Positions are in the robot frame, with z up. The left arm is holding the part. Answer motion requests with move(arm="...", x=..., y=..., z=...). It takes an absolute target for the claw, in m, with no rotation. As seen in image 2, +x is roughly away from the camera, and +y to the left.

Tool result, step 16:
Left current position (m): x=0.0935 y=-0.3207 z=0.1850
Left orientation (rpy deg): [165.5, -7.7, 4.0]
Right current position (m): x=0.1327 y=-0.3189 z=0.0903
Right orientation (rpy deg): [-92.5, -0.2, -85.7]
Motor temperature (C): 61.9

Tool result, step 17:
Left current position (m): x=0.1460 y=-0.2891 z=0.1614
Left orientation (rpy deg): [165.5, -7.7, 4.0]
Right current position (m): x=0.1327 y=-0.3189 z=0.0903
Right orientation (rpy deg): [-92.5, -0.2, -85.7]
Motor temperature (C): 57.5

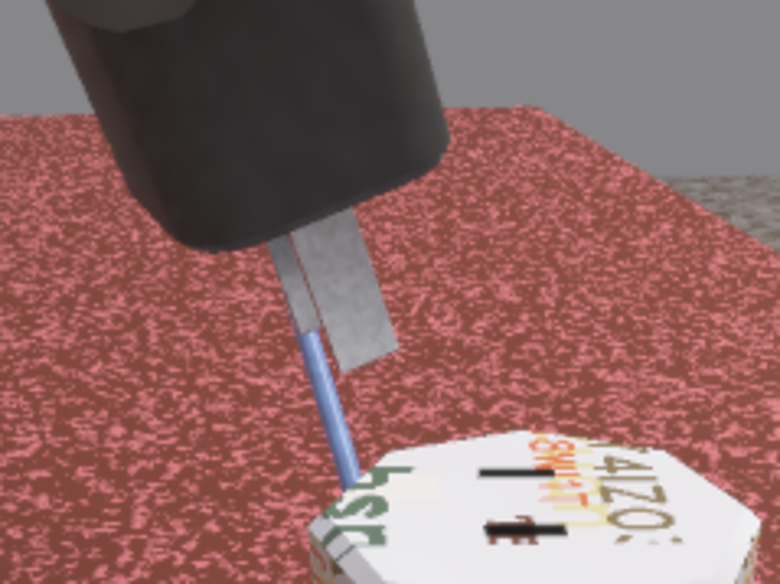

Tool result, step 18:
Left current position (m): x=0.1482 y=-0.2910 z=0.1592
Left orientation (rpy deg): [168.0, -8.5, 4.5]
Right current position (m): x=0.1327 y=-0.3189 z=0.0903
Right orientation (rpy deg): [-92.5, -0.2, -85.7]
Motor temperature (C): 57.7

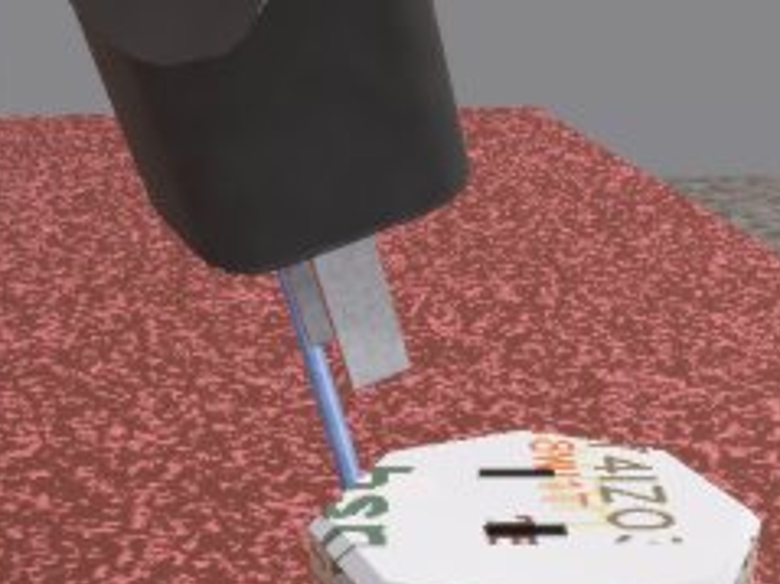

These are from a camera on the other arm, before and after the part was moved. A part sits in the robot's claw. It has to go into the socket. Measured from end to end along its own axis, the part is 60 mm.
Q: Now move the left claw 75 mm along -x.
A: move(arm="left", x=0.0732, y=-0.2910, z=0.1592)

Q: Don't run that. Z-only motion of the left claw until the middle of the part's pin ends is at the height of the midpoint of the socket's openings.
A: move(arm="left", x=0.1482, y=-0.2910, z=0.1548)

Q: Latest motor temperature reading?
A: 57.7 C

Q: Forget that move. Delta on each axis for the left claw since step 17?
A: x=0.0022 y=-0.0019 z=-0.0022

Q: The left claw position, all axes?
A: x=0.1482 y=-0.2910 z=0.1592
